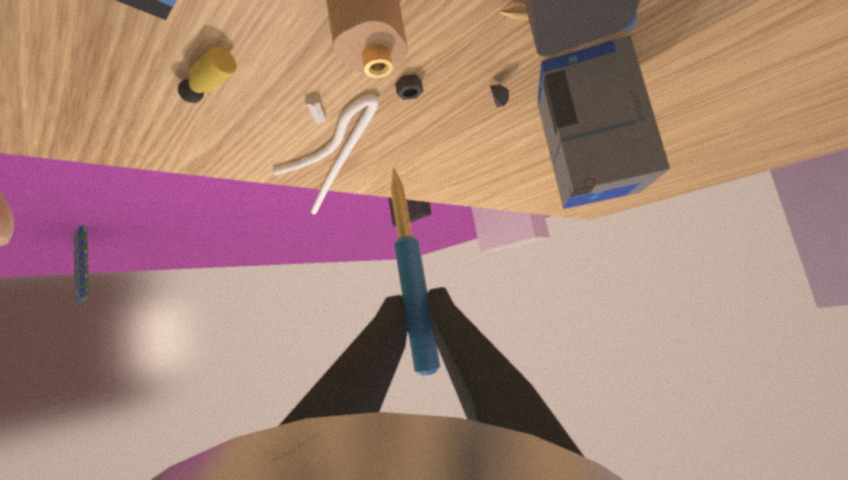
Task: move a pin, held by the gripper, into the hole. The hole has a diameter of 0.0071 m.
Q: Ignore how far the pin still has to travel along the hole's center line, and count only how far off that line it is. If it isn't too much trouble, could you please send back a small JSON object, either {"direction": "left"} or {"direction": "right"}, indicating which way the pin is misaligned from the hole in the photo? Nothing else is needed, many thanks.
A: {"direction": "left"}

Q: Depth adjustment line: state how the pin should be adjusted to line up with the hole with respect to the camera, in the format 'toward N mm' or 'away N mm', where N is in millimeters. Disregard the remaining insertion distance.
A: away 3.9 mm

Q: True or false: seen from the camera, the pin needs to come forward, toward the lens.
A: False

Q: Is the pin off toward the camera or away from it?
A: toward
